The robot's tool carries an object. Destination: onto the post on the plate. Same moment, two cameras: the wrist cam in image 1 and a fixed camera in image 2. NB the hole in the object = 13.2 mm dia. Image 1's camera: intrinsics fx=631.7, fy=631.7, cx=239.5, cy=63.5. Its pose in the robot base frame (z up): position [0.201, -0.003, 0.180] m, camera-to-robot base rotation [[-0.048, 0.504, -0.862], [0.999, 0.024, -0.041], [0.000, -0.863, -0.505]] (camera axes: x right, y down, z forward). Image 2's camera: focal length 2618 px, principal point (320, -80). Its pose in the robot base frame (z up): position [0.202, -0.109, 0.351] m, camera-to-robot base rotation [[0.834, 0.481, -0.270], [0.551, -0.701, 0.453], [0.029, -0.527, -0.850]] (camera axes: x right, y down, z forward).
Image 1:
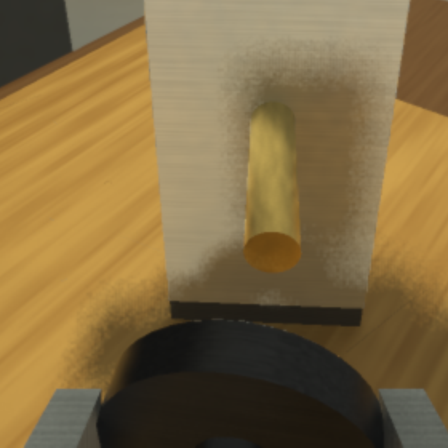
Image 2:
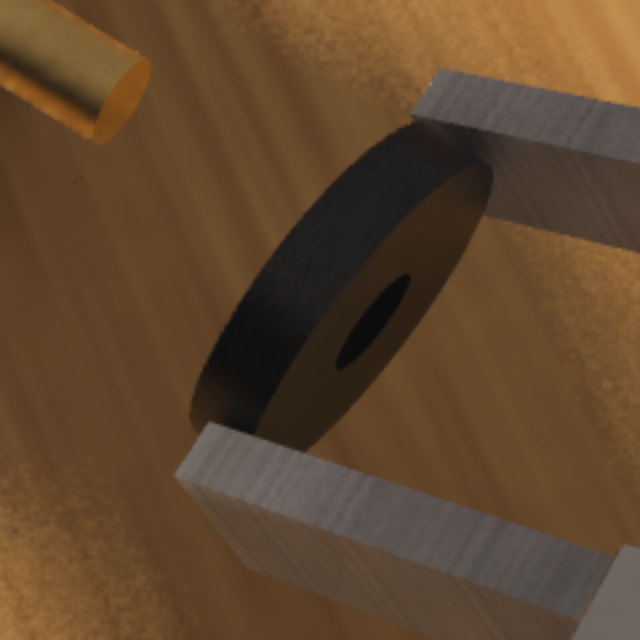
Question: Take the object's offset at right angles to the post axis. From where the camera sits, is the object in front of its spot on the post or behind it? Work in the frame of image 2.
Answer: behind

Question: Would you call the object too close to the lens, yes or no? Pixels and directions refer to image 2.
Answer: No

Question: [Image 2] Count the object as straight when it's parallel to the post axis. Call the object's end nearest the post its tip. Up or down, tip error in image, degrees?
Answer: Up 6°

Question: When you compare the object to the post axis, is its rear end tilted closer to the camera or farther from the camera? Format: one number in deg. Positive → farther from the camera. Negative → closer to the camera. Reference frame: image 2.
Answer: -2
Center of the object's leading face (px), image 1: (244, 408)
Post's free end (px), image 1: (272, 252)
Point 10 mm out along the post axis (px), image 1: (272, 294)
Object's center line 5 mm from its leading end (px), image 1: (239, 439)
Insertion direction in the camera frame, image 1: [0.05, -0.50, 0.86]
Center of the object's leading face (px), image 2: (315, 276)
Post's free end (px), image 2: (122, 102)
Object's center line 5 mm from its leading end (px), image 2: (349, 303)
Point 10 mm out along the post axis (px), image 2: (194, 146)
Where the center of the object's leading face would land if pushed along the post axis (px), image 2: (101, 144)
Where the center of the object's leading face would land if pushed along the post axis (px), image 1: (250, 264)

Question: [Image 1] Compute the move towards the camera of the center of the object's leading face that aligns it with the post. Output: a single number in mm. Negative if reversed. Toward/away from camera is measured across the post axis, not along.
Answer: 4
